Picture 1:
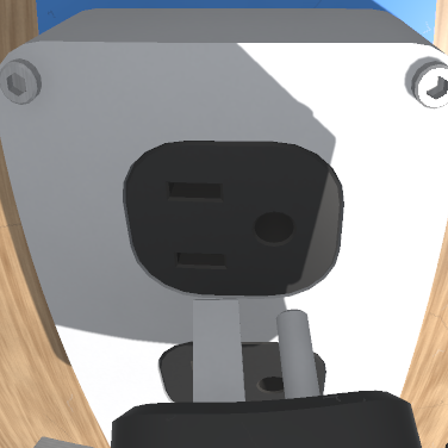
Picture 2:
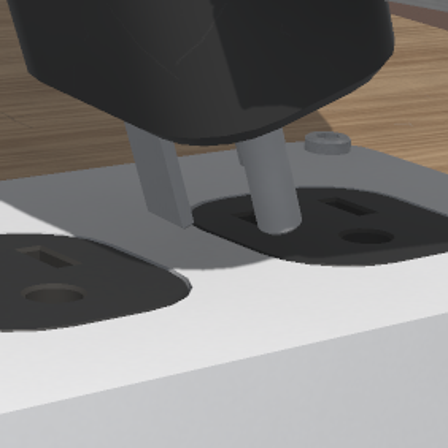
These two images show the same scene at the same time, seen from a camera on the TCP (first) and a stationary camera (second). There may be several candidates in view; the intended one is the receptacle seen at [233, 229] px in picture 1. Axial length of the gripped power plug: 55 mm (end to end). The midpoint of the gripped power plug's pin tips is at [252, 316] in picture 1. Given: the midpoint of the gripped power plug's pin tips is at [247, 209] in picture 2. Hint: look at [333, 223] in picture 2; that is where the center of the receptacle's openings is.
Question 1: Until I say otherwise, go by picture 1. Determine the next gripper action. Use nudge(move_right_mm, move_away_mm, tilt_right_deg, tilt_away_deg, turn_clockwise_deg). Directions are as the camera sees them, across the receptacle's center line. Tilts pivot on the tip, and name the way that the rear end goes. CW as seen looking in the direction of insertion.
nudge(-3.4, -14.1, -5, -17, 0)
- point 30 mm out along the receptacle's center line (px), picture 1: [220, 407]
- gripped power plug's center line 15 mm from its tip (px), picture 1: [260, 407]
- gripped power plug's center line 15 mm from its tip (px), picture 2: [218, 86]
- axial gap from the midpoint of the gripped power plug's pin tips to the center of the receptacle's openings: 4.3 mm
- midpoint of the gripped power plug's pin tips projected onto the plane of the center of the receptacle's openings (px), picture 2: [246, 247]
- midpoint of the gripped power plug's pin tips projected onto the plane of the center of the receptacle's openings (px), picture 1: [252, 297]
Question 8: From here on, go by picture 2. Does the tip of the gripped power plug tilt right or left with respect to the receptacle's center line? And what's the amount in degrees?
11 degrees right
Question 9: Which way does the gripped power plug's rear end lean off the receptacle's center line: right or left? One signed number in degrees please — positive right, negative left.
-11
